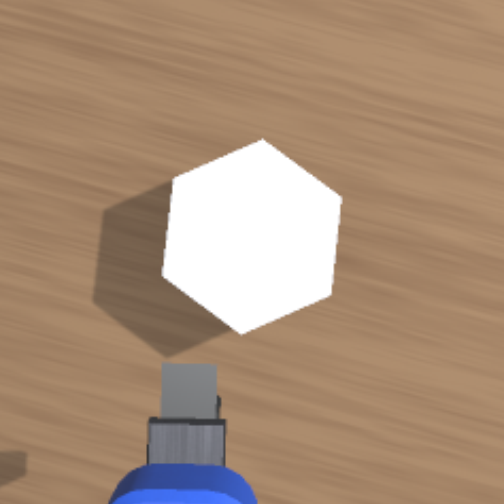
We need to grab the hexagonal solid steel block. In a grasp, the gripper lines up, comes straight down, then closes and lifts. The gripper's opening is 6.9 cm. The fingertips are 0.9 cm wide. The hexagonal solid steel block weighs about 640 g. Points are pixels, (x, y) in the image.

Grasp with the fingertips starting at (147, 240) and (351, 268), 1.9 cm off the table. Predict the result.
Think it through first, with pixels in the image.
Way in: clear.
The fingers overlap it by 1.3 cm from their tips.
Width at the pads: 5.4 cm
Once gripped, the pads press on it head-on.
Weight: about 640 g
Center of mass: (251, 235), 0.6 cm horizontally from the middle of where it's gripped
The pads can hold that.
Answer: It's held firmly, and lifts cleanly.
